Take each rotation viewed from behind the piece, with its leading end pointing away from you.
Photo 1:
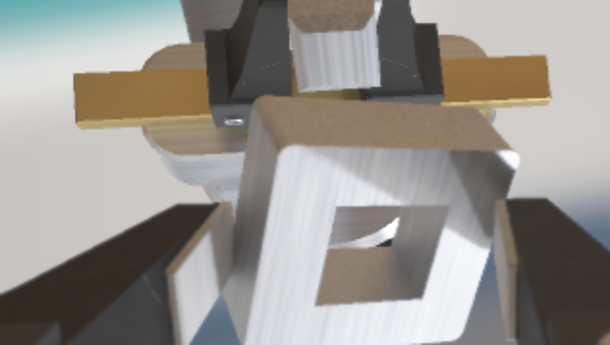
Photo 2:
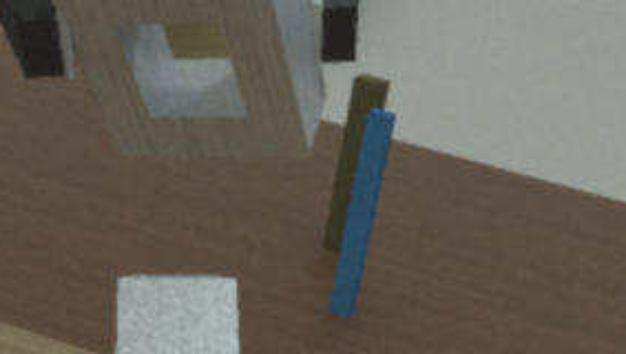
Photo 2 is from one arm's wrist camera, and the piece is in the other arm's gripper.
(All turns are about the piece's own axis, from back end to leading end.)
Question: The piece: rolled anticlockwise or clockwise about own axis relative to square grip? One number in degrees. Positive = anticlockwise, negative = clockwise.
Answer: -17
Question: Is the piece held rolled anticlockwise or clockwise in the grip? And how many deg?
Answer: Clockwise, 17°
